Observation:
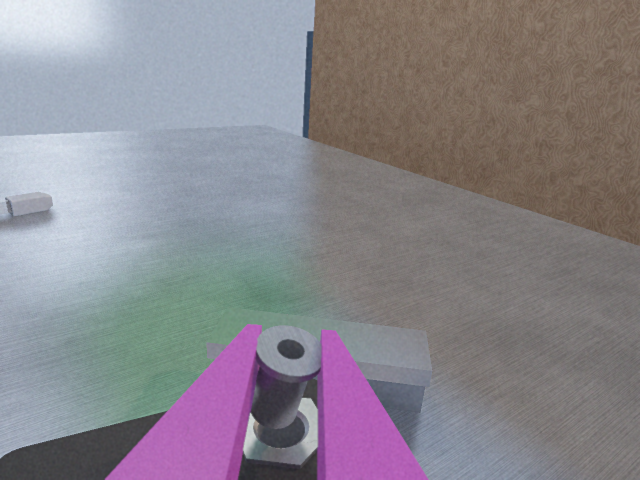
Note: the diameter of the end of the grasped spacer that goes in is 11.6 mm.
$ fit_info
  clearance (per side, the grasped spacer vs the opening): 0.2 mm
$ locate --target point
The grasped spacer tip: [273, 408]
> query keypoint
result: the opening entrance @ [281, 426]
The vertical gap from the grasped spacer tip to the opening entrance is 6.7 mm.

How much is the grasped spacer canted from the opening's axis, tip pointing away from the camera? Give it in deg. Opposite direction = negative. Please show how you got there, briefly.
If it were straight, the grasped spacer would be seen about 47° from end-on
It's seen about 41° from end-on
Its tail end leans 47 - 41 = 6° towards the camera, so its tip points away from the camera
Final answer: 6

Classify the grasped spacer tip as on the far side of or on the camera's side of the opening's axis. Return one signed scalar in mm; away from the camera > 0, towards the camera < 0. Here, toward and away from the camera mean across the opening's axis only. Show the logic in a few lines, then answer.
Tip at [273, 408], opening at [281, 426]
Gap along the axis ≈ 6.7 mm
Pushed straight in, it lands at [272, 429]
Its miss has a component of 3.2 px towards the camera
Scale that way ≈ 3.05 px/mm
Offset = 3.2 / 3.05 = 1.0 mm
Final answer: -1.0

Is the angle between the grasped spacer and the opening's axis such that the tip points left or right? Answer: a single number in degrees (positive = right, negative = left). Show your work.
Tip at [273, 408]
10 mm back along its center line: [281, 379]
If it were straight, that would be at [274, 374]
The difference has a component of 8.0 px right
At about 4.29 px/mm, that's 8.0 / 4.29 = 1.9 mm
Its tail end leans asin(1.9 / 10) = 11° that way, so its tip points left
Final answer: -11
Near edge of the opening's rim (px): [281, 445]
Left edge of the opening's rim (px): [257, 426]
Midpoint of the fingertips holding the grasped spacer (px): [290, 344]
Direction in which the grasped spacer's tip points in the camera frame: [-0.25, 0.85, 0.47]
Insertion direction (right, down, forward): [-0.06, 0.92, 0.38]
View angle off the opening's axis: 45°
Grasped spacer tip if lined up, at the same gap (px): [282, 405]
